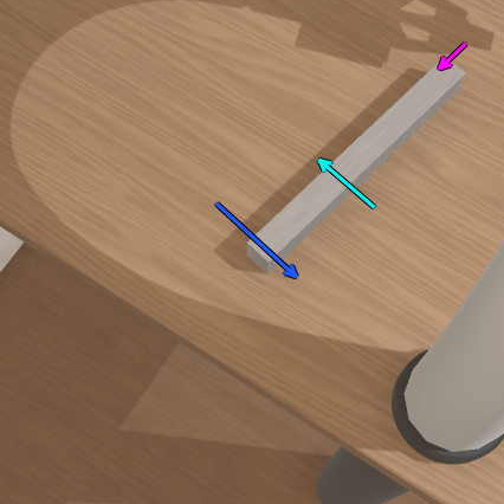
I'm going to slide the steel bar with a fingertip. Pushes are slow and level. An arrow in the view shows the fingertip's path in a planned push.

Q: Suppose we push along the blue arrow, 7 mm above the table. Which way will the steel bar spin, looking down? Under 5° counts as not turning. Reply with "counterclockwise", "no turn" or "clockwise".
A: counterclockwise
